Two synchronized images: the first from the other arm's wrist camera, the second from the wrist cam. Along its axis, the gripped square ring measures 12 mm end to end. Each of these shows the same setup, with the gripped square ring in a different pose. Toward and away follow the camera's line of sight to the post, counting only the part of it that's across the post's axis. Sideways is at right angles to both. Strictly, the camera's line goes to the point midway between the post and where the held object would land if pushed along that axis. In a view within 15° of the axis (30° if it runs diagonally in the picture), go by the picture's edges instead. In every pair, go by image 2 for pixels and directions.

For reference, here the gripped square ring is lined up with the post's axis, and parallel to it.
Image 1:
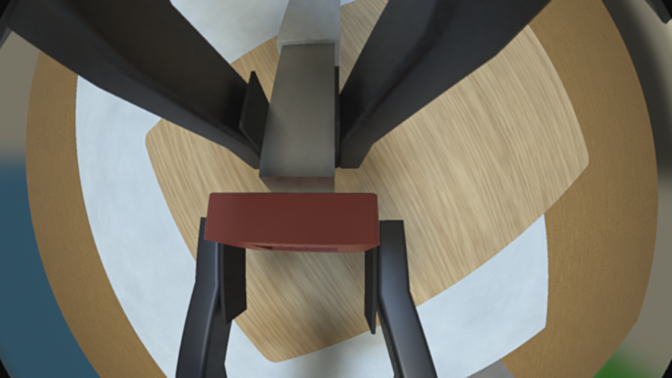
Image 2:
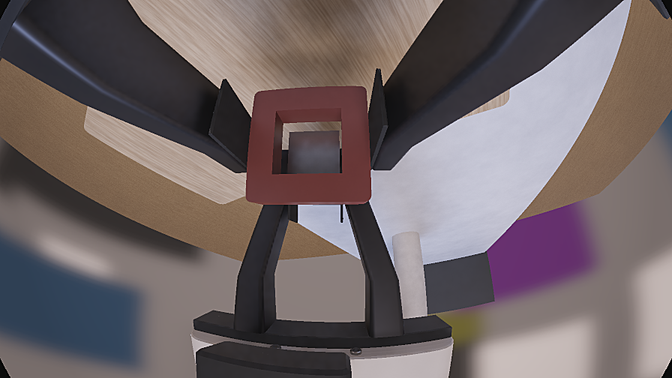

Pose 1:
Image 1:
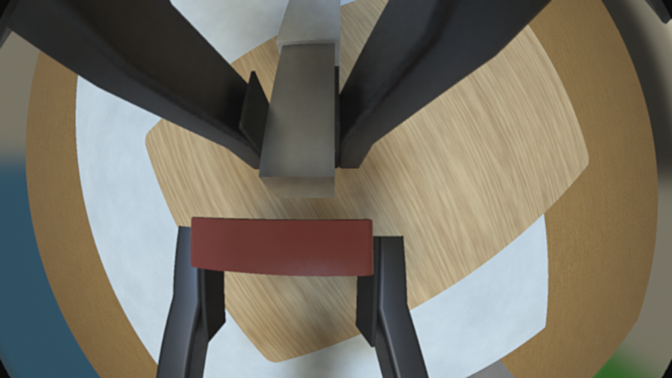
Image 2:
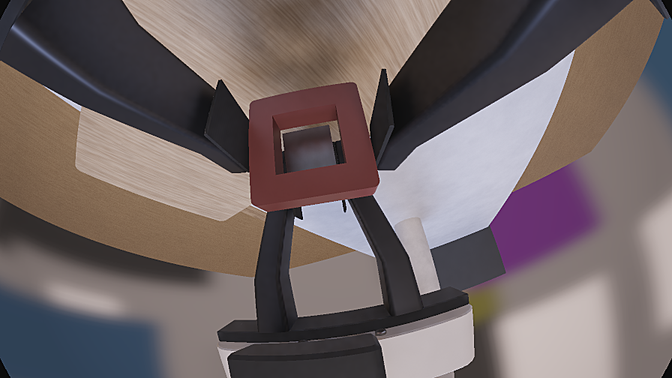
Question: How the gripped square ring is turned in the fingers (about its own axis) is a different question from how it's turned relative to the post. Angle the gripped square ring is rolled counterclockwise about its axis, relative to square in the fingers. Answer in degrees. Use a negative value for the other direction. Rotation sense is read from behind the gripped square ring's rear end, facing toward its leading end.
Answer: +9

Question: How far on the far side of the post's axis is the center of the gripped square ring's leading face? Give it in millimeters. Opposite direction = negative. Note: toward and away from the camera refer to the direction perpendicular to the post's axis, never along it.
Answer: -4.2

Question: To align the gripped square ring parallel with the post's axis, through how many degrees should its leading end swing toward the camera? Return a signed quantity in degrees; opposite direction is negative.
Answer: -7
